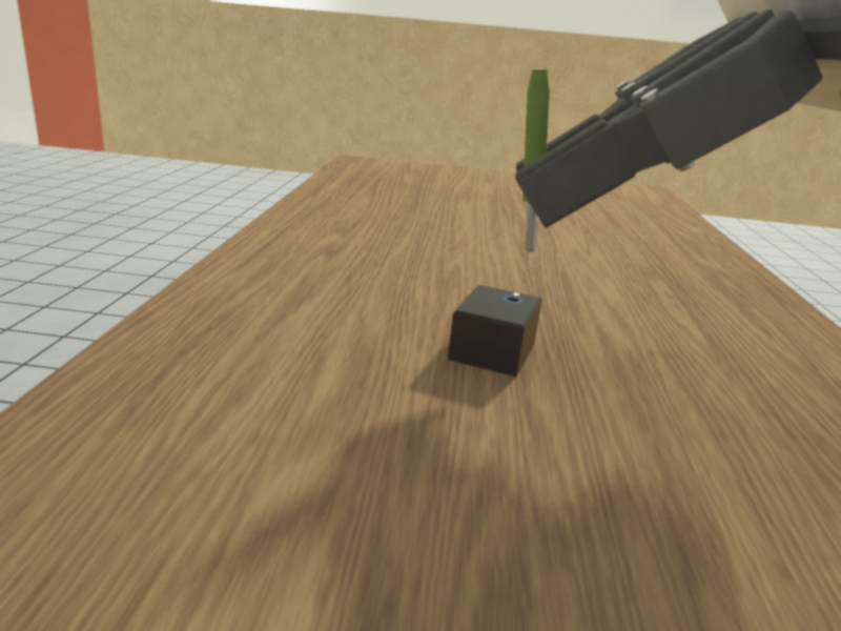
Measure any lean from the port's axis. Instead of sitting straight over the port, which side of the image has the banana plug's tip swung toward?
Right
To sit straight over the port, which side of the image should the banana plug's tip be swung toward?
Left
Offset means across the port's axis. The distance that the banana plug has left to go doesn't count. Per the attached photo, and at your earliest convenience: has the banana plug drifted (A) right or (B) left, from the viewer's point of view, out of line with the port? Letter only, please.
A
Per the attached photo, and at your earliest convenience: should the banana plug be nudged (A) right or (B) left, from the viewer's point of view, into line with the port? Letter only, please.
B
